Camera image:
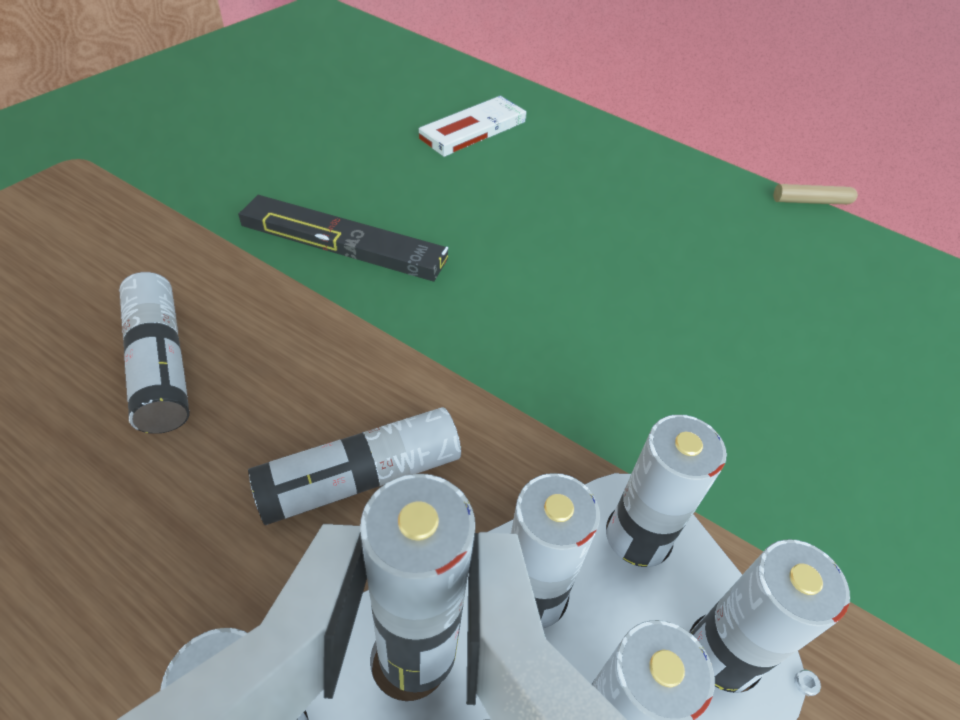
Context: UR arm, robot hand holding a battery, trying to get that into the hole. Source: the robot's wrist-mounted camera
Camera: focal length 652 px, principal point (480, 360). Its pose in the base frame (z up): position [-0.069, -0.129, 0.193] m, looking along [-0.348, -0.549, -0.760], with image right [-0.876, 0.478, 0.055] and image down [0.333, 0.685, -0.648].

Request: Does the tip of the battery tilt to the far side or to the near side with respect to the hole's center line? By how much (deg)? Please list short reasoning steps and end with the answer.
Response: If it were straight, the battery would be seen about 16° from end-on
It's seen about 17° from end-on
Its top leans 17 - 16 = 1° to the far side, so its tip points to the near side
Answer: 1° to the near side
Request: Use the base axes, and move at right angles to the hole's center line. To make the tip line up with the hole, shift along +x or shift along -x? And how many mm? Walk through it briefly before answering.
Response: Move right ≈ -2.0 mm, along [-0.94, 0.35, 0.00]
Move to the far side ≈ 2.6 mm, along [-0.35, -0.94, 0.00]
x: -2.0 × -0.94 + 2.6 × -0.35 = 1.0 mm
Answer: 1.0 mm +x
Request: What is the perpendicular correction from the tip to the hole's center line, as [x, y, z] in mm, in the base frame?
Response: [0.9, -3.1, 0.0]
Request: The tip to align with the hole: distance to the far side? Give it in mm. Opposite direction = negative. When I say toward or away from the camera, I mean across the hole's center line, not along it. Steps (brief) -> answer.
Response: Tip at (417, 650), hole at (409, 658)
Gap along the axis ≈ 14.1 mm
Pushed straight in, it lands at (418, 667)
Its miss has a component of 10.8 px to the near side
Scale that way ≈ 4.18 px/mm
Offset = 10.8 / 4.18 = 2.6 mm
Answer: 2.6
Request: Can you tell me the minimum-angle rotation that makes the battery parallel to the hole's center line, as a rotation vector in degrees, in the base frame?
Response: [0, 1, 0]
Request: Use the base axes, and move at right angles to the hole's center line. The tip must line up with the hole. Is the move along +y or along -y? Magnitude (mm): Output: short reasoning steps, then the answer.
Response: Move right ≈ -2.0 mm, along [-0.94, 0.35, 0.00]
Move to the far side ≈ 2.6 mm, along [-0.35, -0.94, 0.00]
y: -2.0 × 0.35 + 2.6 × -0.94 = -3.1 mm
Answer: 3.1 mm -y
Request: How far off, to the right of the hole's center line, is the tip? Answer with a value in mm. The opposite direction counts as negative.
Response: 2.0
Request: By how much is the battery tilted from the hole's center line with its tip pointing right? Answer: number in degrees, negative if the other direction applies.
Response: -1
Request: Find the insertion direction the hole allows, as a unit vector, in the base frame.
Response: [0.00, 0.00, -1.00]
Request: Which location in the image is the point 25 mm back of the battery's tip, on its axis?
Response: (417, 612)
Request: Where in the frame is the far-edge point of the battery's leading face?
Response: (414, 611)
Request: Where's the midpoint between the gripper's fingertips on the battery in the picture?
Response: (419, 554)
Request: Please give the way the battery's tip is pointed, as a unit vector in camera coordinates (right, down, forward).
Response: [-0.07, 0.65, 0.75]
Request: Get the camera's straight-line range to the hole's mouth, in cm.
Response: 18.3 cm
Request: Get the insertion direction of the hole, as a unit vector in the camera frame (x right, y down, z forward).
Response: [-0.06, 0.65, 0.76]
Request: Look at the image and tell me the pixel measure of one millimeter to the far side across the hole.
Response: 4.1
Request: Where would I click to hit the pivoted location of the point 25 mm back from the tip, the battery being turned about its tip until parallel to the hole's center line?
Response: (415, 613)
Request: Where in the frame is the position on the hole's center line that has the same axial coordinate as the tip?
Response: (408, 640)
